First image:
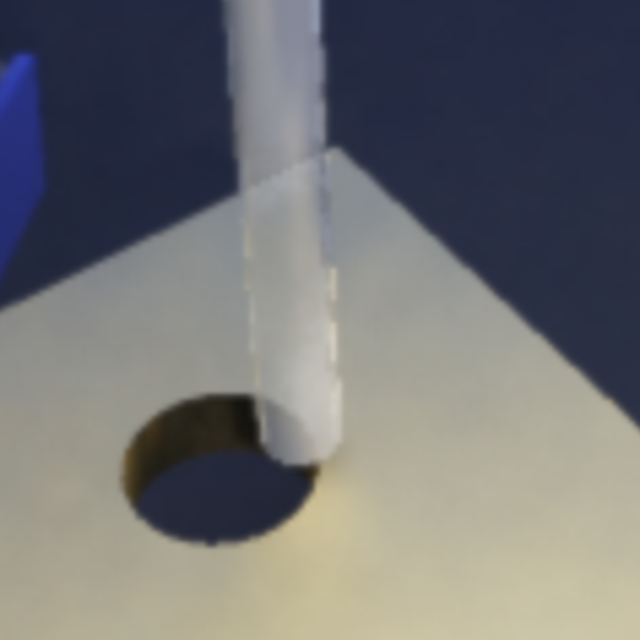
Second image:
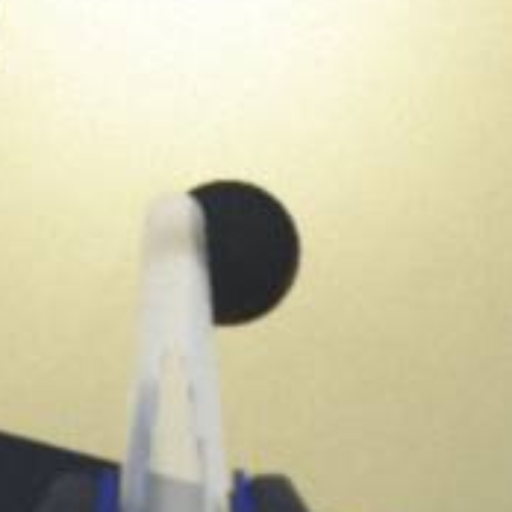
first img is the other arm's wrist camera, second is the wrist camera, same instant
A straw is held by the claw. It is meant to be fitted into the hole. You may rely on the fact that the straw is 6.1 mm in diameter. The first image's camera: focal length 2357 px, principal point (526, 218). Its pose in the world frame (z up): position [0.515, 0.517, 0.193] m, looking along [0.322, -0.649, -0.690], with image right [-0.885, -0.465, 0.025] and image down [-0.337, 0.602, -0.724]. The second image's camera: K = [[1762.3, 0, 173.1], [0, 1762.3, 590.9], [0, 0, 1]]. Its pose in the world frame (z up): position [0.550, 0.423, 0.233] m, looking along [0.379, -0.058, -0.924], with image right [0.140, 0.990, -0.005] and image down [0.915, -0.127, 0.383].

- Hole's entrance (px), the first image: (220, 467)
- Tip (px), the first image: (300, 434)
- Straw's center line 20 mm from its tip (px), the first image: (288, 247)
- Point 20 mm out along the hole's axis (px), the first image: (202, 280)
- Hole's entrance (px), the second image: (226, 254)
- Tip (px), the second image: (173, 221)
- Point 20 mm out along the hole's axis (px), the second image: (231, 299)
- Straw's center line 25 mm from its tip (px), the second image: (173, 275)
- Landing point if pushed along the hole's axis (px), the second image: (173, 219)
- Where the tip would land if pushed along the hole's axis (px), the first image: (301, 444)
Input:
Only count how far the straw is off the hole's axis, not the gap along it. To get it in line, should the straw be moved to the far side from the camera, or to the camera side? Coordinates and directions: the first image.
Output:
To the camera side, 1 mm.
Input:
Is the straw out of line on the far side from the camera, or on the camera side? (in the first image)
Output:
On the far side from the camera, 1 mm.
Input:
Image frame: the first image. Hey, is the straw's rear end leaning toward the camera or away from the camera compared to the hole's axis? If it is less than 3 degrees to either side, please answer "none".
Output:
none
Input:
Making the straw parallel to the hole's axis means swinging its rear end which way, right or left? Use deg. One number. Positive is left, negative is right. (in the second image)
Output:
0
